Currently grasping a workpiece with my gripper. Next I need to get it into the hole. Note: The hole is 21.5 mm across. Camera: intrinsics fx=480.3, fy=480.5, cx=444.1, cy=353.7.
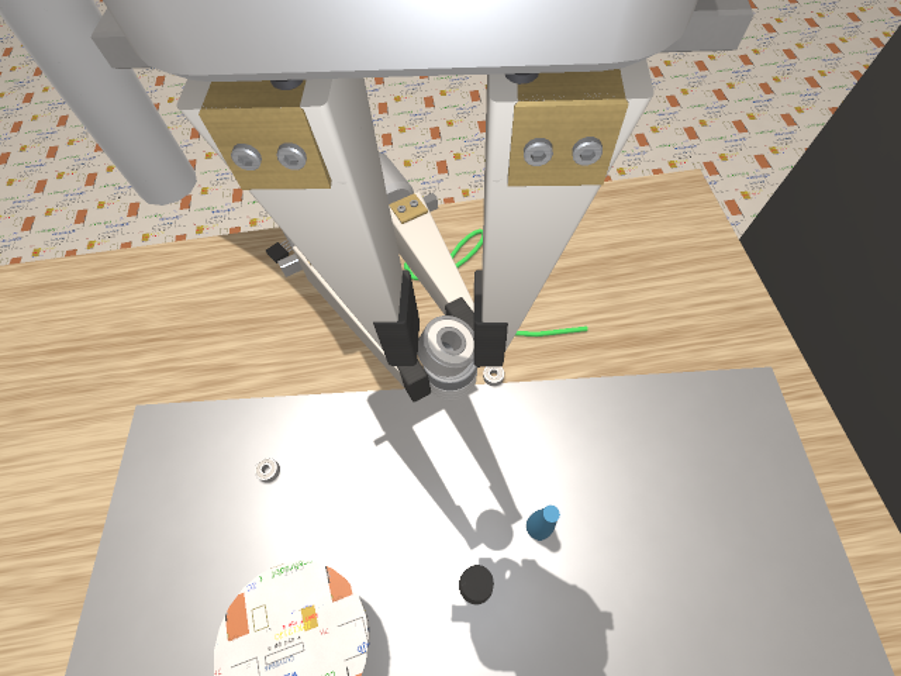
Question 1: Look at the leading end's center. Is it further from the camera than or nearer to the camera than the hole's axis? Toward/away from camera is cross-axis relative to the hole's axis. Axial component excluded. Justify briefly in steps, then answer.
Leading end at (443, 351), hole at (450, 356)
Gap along the axis ≈ 42.1 mm
Pushed straight in, it lands at (446, 392)
Its miss has a component of 35.0 px nearer to the camera
Scale that way ≈ 1.99 px/mm
Offset = 35.0 / 1.99 = 17.6 mm
=> Nearer

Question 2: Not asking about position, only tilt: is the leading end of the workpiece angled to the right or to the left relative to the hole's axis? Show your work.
Leading end at (443, 351)
10 mm back along its center line: (452, 339)
If it were straight, that would be at (442, 338)
The difference has a component of 9.8 px to the right
At about 2.81 px/mm, that's 9.8 / 2.81 = 3.5 mm
Its rear end leans asin(3.5 / 10) = 20° that way, so its leading end points to the left
=> Left

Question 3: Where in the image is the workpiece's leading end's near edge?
(445, 377)

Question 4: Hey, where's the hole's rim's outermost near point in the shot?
(451, 377)

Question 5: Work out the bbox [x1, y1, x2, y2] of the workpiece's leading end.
[416, 326, 469, 376]

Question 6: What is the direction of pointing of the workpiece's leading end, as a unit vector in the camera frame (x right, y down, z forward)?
[-0.32, 0.42, 0.85]

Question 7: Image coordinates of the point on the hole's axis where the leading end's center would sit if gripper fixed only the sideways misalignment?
(447, 310)
